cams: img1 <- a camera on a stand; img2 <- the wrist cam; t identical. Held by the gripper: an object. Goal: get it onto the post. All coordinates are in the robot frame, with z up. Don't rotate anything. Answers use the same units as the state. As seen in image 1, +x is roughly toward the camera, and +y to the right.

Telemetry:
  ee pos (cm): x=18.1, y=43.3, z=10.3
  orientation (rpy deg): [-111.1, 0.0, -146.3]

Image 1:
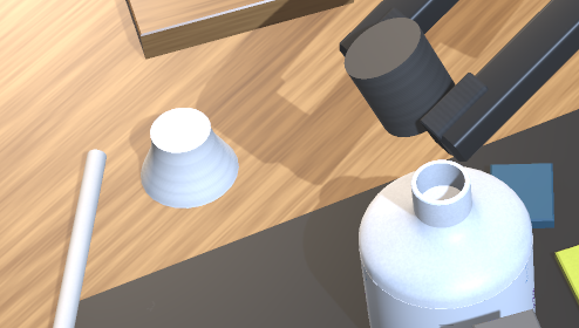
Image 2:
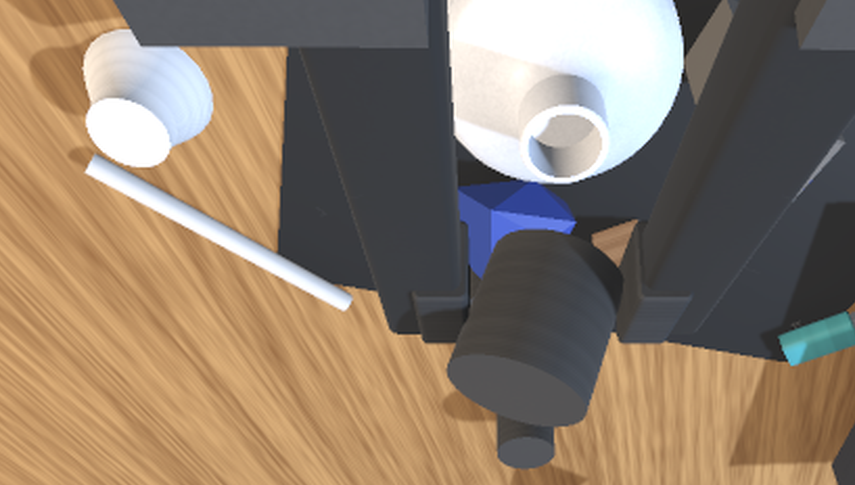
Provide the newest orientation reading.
[-111.1, 0.0, -146.3]

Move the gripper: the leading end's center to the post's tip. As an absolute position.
x=18.2, y=43.7, z=7.1

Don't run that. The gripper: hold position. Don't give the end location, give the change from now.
x=0.0, y=0.0, z=0.0
